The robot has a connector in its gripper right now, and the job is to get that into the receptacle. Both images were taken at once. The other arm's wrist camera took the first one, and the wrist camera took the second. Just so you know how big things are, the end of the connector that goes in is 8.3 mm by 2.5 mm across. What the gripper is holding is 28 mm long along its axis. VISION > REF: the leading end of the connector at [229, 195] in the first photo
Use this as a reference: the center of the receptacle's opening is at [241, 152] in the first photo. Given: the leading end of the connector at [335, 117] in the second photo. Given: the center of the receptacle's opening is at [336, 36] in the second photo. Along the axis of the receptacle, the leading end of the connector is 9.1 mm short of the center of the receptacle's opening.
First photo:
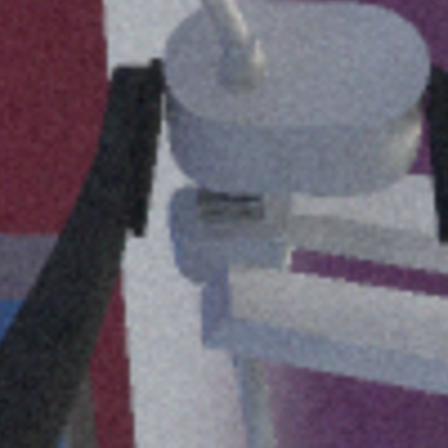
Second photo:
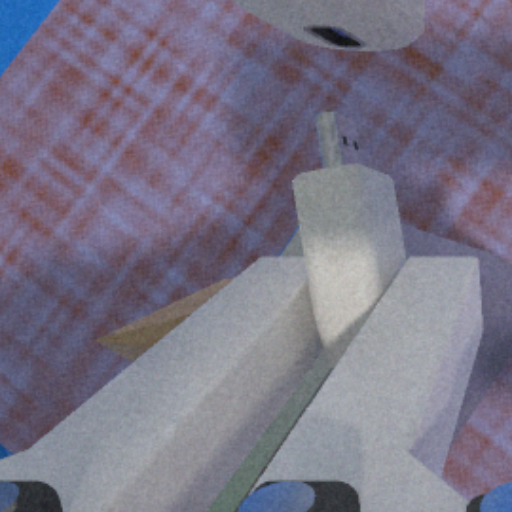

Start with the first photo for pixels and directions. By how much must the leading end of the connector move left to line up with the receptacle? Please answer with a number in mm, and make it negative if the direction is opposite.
-1.4

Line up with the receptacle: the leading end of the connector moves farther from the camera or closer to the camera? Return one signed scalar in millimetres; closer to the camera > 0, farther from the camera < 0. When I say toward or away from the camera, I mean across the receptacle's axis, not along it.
-0.4

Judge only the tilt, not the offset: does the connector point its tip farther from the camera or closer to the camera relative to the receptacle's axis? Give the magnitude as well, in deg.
Closer, 12°

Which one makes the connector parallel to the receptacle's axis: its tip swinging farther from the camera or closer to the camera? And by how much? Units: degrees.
Farther, 12°

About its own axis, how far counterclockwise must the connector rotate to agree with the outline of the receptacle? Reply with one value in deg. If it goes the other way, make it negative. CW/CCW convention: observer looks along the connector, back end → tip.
3

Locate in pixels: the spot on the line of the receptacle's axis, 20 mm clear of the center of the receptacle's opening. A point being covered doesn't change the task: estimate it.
[242, 236]

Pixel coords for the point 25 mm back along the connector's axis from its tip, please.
[233, 254]

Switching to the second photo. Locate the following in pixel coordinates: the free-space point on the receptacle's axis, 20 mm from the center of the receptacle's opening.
[330, 211]

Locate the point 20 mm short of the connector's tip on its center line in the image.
[363, 288]

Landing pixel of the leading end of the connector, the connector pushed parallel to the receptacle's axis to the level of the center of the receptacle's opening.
[338, 40]

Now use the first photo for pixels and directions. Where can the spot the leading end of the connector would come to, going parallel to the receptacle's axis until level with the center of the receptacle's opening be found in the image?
[228, 155]
